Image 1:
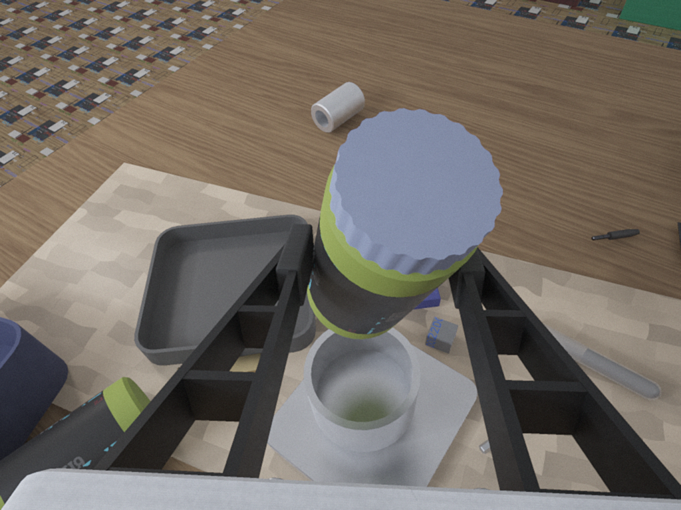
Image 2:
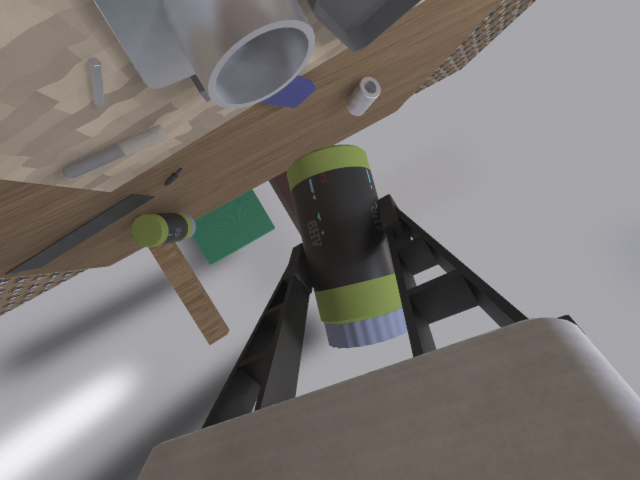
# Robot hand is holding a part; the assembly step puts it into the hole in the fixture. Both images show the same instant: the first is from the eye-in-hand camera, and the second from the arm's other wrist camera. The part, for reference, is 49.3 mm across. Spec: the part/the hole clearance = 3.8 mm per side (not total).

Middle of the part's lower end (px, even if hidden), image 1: [357, 288]
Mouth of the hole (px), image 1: [361, 370]
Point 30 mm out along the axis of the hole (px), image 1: [360, 346]
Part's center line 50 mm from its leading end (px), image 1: [379, 251]
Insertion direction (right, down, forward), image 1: [0.06, 0.61, 0.79]
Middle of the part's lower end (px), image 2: [325, 163]
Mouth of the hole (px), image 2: [263, 70]
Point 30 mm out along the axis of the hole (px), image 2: [291, 119]
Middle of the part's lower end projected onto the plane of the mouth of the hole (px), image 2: [277, 77]
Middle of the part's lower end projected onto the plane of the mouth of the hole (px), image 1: [360, 343]
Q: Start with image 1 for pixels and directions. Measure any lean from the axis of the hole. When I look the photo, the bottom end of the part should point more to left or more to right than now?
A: right
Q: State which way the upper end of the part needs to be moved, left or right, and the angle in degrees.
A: Left, 10 degrees
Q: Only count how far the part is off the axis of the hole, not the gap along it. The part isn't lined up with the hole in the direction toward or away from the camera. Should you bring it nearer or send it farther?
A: Nearer
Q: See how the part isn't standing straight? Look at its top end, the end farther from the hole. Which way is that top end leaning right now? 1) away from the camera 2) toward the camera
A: 2
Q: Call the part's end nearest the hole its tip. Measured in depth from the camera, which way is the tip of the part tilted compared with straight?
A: Away from the camera
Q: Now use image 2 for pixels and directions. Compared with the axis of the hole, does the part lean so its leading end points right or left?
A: Right
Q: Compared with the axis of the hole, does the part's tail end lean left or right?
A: Left
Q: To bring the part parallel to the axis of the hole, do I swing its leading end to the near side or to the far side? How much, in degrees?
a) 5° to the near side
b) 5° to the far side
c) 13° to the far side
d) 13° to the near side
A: d
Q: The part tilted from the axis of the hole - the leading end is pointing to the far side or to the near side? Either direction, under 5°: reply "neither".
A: Far side
